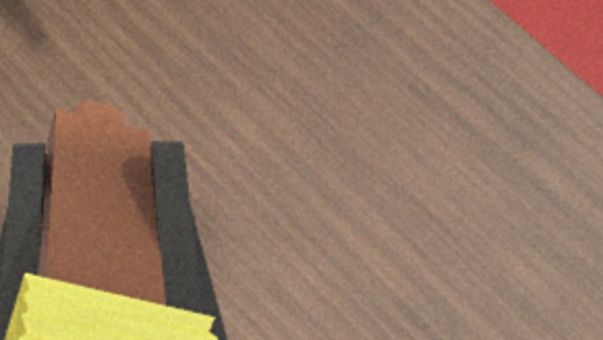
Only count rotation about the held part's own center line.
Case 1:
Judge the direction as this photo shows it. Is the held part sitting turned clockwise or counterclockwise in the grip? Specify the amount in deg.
16° clockwise
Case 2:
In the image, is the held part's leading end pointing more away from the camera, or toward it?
away
